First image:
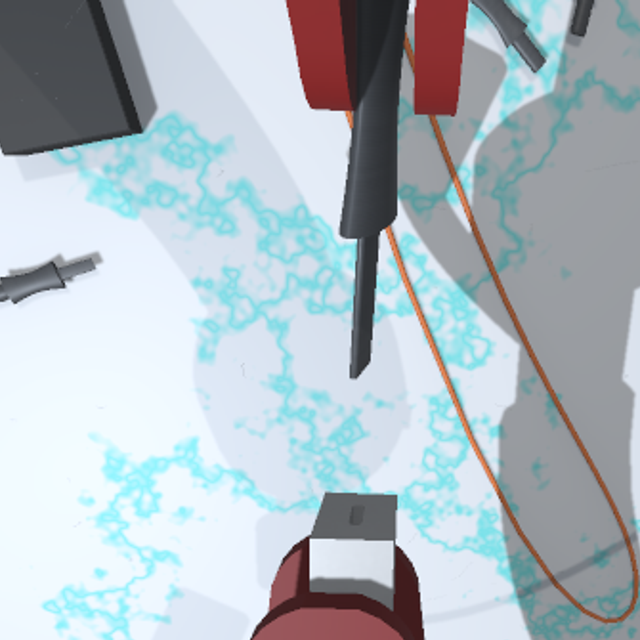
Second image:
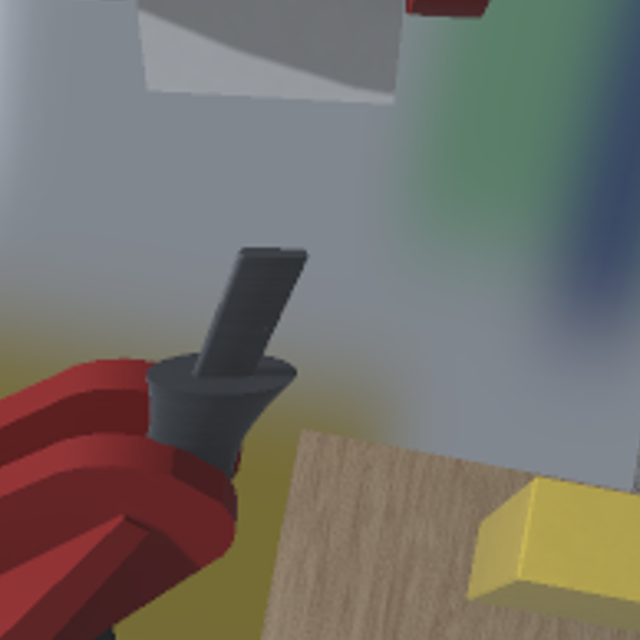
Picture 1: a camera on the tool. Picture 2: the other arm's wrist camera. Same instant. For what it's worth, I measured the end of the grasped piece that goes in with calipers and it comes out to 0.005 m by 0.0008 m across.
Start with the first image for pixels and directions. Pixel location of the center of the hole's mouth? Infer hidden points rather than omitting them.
(357,514)

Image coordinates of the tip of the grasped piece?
(360,369)

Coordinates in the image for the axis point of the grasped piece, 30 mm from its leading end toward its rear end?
(381,37)

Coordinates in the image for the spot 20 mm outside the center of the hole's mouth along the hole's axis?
(359,336)

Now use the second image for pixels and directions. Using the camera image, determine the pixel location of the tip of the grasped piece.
(274,252)

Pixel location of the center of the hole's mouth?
(274,39)

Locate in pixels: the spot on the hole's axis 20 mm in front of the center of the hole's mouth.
(275,289)

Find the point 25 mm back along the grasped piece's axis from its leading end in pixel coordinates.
(198,432)

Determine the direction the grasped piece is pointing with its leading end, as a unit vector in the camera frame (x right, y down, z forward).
[0.30, -0.34, -0.89]

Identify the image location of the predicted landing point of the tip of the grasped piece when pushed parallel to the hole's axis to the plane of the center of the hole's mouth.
(273,37)

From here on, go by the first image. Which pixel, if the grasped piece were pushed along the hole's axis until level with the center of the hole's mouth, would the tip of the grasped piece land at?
(358,515)

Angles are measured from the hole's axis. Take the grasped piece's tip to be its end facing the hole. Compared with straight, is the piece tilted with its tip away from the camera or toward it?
It's tilted with its tip away from the camera.

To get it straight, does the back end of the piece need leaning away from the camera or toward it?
Away from the camera

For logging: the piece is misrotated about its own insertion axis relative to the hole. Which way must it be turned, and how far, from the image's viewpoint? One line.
counterclockwise 15 degrees

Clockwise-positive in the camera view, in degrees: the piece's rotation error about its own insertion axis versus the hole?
15°

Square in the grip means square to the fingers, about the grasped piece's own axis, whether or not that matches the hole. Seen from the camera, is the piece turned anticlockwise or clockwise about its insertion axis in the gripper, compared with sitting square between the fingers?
Clockwise

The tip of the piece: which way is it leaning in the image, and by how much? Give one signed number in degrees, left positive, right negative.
3°

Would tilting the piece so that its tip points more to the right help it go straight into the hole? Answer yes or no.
yes

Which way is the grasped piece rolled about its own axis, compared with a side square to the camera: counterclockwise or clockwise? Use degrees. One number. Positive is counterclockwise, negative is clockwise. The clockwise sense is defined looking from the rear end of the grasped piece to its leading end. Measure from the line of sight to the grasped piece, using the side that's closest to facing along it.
-18

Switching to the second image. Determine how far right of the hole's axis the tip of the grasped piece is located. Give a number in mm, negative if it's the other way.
0
